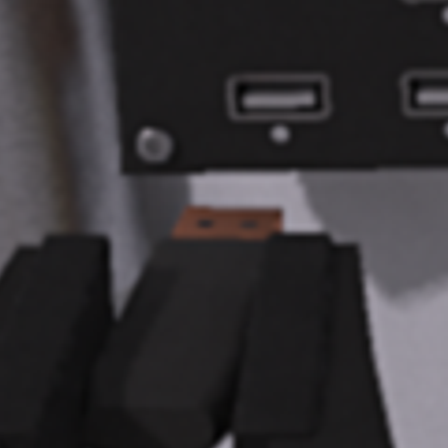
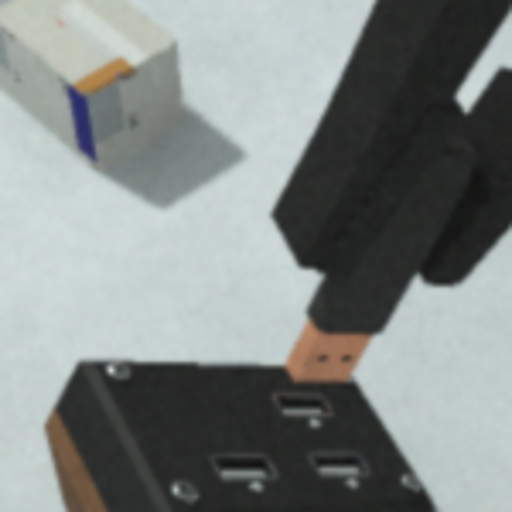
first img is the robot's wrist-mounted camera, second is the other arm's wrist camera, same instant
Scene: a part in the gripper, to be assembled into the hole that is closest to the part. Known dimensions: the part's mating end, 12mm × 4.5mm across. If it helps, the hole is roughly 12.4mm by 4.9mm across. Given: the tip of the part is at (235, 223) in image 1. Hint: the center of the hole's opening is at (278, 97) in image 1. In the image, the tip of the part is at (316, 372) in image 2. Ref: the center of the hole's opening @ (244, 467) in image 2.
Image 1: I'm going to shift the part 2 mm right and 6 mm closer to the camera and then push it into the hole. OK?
Not yet. Tilt the part's rear end 4° right, pivoting on its tip. Then make that move, and slide it straight in.
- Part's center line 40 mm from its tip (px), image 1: (169, 382)
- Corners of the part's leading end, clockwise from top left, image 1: (185, 204), (283, 206), (284, 241), (186, 239)
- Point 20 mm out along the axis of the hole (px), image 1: (266, 151)
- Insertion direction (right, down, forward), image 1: [0.01, -0.19, 0.98]
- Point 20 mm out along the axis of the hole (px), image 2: (290, 394)
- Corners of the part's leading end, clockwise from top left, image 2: (283, 364), (337, 364), (348, 381), (294, 382)
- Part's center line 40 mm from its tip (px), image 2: (415, 193)
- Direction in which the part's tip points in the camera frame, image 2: [-0.43, 0.67, 0.60]
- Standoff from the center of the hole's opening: 31 mm
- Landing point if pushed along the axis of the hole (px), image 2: (242, 487)
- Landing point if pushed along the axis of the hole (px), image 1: (257, 132)
